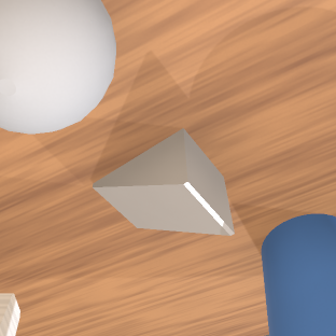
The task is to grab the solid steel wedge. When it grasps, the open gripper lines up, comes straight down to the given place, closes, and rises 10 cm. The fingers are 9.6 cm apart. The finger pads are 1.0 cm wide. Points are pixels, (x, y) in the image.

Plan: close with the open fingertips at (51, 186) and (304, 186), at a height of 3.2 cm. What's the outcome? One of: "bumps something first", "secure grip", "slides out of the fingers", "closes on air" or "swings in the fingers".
slides out of the fingers
